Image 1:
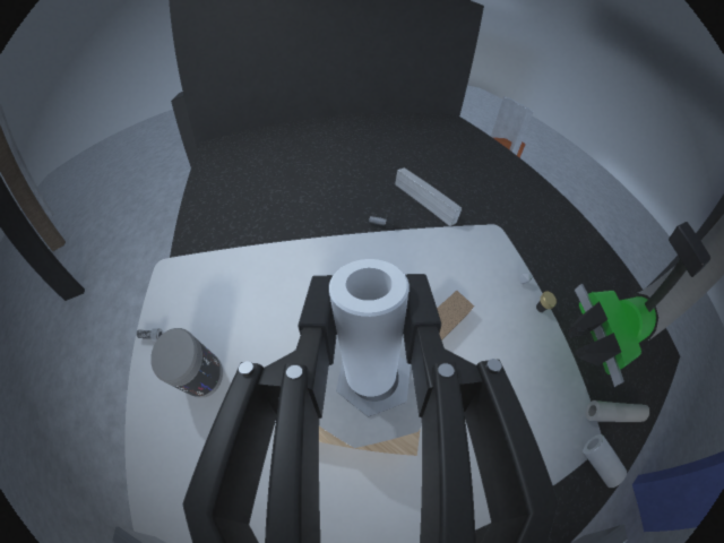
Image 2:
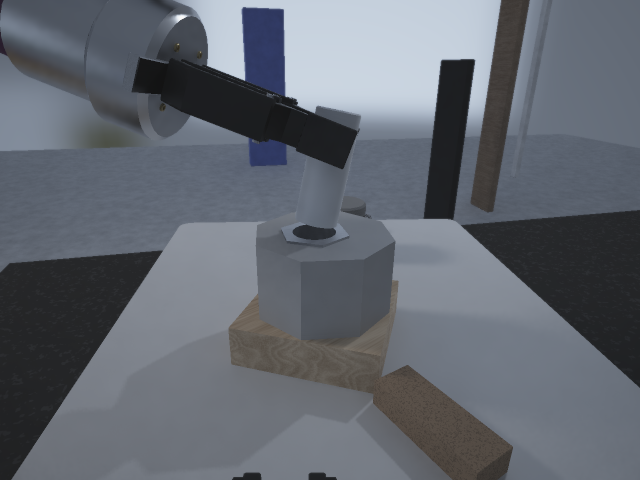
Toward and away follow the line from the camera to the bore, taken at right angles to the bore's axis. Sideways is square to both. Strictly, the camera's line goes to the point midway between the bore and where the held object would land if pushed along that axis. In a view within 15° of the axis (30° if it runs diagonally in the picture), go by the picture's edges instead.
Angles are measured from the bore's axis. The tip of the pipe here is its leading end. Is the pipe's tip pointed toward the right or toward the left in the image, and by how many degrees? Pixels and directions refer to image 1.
Toward the right, 8.8°
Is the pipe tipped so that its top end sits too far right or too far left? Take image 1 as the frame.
left
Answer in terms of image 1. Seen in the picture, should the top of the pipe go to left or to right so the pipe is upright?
right
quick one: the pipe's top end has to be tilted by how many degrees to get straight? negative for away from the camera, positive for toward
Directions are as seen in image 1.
+7.7°
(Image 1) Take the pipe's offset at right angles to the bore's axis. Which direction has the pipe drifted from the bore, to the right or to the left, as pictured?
It has drifted to the left.
